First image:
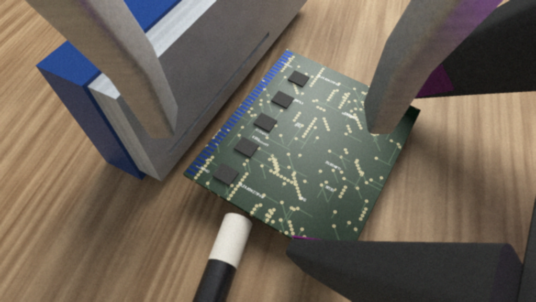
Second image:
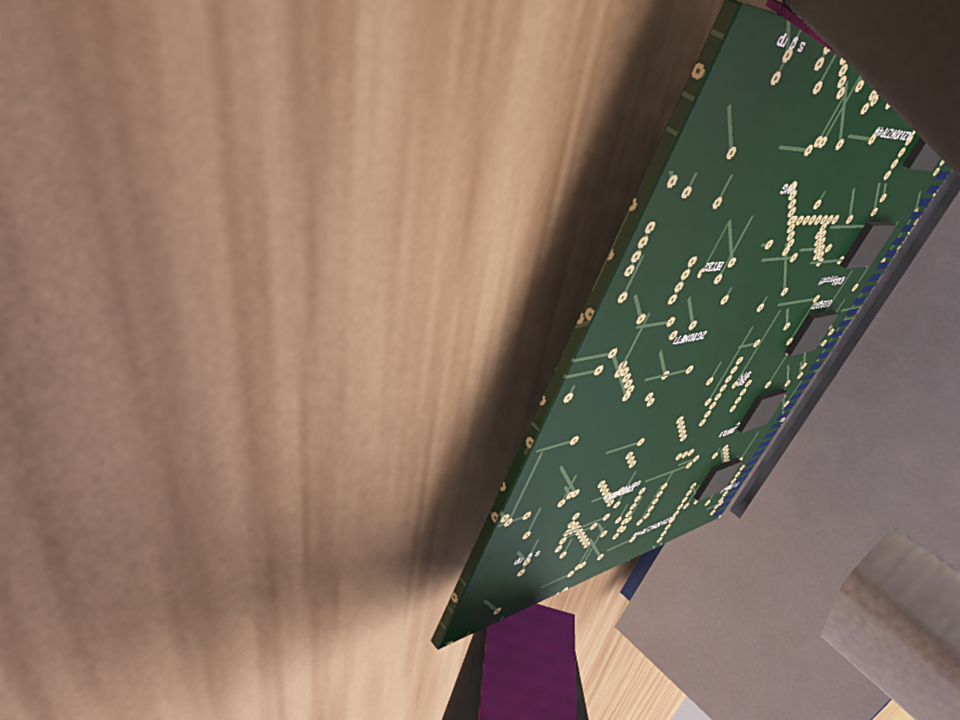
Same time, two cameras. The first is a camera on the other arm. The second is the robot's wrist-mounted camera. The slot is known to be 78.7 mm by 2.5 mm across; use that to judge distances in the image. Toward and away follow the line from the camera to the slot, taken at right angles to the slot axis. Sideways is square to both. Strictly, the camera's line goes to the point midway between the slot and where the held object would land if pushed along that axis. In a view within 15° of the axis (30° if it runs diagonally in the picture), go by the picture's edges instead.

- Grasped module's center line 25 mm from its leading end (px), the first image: [292, 131]
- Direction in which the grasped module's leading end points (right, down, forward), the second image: [0.74, -0.12, 0.66]
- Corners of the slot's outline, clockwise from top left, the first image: [267, 32], [268, 36], [172, 153], [170, 149]
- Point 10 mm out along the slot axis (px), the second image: [820, 363]
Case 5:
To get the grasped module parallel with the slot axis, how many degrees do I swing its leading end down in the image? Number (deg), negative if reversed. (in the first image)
5.3
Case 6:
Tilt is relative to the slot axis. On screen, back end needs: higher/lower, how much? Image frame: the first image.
Higher, 5.3°
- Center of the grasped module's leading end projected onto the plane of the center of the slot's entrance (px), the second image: [861, 321]
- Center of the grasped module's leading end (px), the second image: [835, 334]
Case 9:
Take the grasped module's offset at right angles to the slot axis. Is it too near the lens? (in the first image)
Yes
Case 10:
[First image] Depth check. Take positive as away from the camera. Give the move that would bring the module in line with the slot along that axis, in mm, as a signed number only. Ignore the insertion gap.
+3.5
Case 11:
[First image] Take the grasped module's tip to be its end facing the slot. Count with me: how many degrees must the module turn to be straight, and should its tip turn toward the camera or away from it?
3.8 degrees, away from the camera.
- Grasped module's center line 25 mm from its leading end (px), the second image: [753, 353]
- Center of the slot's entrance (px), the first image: [225, 86]
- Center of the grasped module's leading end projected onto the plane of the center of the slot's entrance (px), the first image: [217, 95]
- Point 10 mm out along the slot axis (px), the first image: [244, 94]
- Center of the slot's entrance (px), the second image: [842, 350]
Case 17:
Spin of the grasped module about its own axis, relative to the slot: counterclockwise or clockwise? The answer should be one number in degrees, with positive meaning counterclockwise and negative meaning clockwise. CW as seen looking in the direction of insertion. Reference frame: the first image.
0.0
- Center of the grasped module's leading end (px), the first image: [240, 104]
